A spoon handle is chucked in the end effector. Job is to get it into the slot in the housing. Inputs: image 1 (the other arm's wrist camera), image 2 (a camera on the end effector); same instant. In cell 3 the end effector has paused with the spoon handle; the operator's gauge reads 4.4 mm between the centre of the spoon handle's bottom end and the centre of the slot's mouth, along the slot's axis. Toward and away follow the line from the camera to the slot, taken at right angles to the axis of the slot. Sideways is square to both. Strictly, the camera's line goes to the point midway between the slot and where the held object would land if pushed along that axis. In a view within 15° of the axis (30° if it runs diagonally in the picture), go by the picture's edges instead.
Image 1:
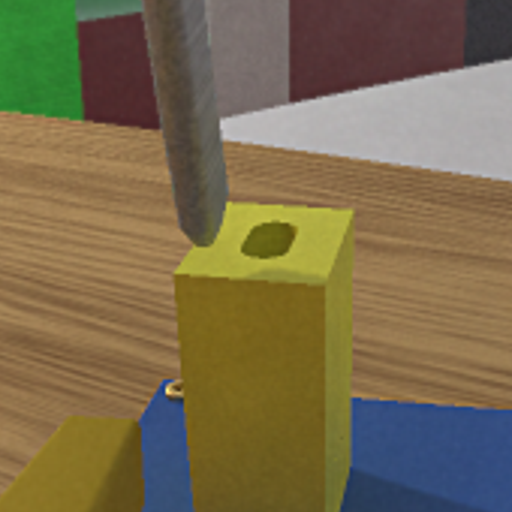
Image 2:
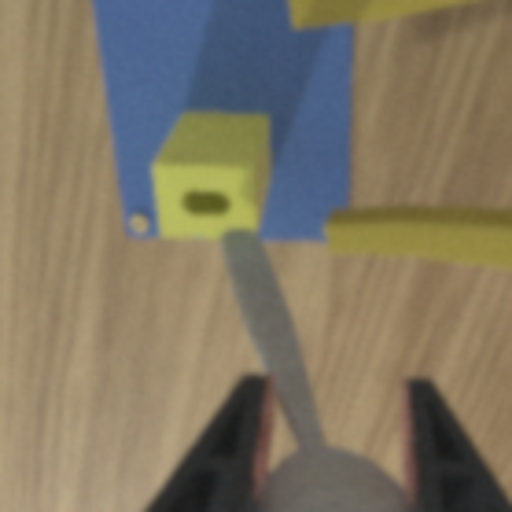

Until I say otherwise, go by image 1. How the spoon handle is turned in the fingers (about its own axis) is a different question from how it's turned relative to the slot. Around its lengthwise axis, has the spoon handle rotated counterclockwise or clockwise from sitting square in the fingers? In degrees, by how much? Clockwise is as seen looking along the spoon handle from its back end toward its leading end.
clockwise, 1.2°
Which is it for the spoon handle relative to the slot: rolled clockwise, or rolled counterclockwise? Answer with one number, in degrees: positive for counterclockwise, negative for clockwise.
-1.1
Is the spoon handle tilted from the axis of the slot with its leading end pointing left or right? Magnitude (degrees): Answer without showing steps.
right, 4.4°
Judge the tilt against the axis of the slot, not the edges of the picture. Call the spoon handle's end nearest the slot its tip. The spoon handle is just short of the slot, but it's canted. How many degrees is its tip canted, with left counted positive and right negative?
-4.4°
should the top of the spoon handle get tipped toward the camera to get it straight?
no
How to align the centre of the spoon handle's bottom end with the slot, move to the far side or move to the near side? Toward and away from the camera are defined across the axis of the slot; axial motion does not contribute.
far side
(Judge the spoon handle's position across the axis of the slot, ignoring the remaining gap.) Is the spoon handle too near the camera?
Yes
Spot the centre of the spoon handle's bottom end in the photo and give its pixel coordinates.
[207, 231]
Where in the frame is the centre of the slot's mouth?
[270, 239]
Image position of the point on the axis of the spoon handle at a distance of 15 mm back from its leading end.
[193, 137]
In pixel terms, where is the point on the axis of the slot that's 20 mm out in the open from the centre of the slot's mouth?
[267, 105]
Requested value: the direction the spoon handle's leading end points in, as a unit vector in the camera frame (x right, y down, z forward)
[0.05, 0.79, 0.61]
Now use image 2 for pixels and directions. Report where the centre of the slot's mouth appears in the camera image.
[205, 203]
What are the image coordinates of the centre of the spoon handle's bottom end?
[237, 233]
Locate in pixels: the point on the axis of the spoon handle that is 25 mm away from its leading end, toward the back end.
[251, 273]
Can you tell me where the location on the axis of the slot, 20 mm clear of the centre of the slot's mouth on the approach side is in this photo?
[194, 232]
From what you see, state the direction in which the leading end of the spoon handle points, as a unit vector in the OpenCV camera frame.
[-0.26, -0.59, 0.76]
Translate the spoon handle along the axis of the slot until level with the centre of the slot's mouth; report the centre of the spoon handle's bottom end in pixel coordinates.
[239, 226]
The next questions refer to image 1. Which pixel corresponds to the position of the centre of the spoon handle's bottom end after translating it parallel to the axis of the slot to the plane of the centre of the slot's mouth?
[209, 261]
